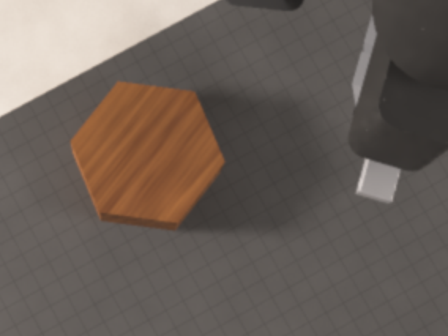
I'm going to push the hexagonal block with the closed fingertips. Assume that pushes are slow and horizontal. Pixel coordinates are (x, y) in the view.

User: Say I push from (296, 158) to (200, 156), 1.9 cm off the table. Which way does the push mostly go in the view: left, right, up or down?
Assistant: left

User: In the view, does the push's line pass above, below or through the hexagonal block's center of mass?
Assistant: Through it

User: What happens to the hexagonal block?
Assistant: It slides along with almost no turn.
